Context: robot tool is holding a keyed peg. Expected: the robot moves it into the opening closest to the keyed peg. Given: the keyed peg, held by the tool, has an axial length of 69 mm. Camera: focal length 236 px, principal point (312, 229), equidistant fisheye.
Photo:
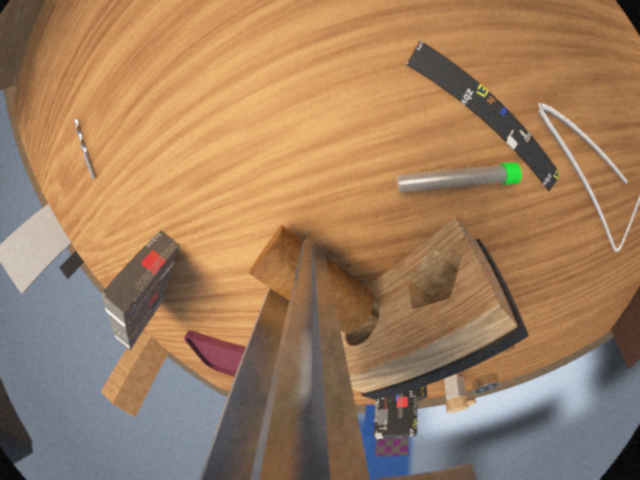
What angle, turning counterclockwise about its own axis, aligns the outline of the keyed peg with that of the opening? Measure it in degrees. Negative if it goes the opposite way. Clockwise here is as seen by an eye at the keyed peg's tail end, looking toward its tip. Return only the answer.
3
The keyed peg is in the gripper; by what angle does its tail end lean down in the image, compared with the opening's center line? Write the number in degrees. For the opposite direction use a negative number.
-2
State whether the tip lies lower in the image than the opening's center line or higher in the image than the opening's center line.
Higher
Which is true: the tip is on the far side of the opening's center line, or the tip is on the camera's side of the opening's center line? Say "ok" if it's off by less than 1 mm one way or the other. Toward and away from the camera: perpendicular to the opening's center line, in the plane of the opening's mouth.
Camera's side
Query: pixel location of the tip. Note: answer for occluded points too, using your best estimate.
(355, 310)
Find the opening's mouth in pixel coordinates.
(360, 322)
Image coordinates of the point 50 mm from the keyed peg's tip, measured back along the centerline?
(292, 268)
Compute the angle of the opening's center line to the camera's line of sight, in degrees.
56 deg
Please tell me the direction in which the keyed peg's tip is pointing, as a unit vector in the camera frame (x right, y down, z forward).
[0.78, 0.59, 0.20]
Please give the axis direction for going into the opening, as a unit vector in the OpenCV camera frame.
[0.81, 0.55, 0.20]
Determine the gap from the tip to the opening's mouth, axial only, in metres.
0.0100 m
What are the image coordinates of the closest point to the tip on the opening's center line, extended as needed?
(349, 316)
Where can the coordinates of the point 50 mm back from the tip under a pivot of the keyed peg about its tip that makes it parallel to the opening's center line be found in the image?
(289, 271)
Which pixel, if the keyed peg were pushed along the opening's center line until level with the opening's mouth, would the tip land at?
(366, 316)
